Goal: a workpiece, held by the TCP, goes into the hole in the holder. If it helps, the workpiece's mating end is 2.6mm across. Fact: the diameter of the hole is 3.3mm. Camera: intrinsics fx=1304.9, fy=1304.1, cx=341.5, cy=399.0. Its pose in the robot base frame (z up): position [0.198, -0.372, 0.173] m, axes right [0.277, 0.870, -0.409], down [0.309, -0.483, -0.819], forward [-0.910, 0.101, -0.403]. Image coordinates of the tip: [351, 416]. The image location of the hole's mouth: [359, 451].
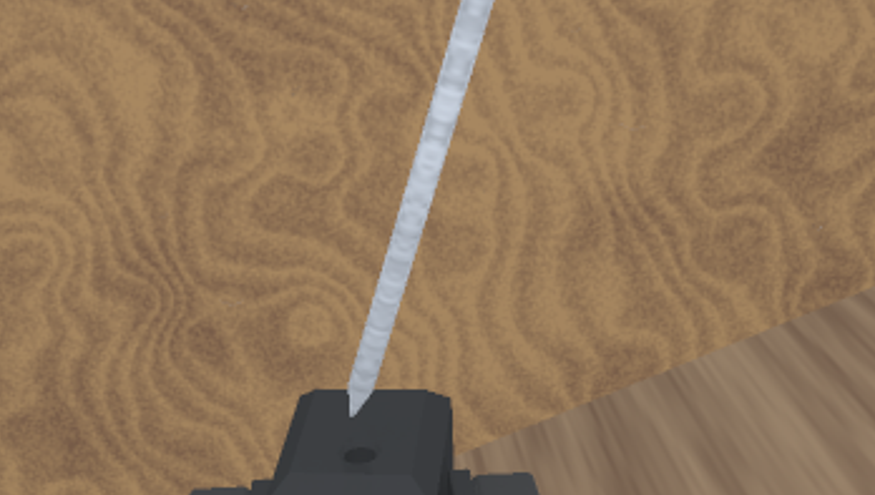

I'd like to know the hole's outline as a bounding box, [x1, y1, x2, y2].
[343, 442, 375, 459]
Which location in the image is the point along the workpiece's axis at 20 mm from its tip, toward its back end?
[400, 254]
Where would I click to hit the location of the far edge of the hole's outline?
[358, 442]
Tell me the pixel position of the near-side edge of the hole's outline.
[360, 459]
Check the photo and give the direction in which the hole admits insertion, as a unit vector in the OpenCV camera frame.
[0.07, 0.86, 0.51]
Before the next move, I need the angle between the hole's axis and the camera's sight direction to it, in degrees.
57
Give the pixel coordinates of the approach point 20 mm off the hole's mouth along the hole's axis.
[345, 272]
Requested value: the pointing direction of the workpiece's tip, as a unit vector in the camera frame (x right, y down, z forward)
[-0.23, 0.77, 0.60]
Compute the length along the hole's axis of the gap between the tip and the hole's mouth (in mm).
1.9
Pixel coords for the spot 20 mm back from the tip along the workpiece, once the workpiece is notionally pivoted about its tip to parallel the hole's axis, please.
[337, 237]
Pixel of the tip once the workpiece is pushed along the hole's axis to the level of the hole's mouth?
[353, 431]
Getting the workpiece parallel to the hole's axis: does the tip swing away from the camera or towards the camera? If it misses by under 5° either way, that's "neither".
Towards
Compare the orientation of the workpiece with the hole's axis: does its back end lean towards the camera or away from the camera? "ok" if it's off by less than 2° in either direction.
Towards
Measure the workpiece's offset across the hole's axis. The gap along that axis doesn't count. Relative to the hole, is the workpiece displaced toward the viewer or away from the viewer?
Away from the viewer
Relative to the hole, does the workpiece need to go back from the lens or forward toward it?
Forward toward the lens, 3.8 mm.
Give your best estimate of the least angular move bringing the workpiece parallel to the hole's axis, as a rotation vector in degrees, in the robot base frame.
[14, -12, 1]
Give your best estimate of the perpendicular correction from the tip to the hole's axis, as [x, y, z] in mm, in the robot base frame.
[3.7, -0.7, -0.5]
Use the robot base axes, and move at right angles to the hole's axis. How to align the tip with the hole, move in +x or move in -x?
+x
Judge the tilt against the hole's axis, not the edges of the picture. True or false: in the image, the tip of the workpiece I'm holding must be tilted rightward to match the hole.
True
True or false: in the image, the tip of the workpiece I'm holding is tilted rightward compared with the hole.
False
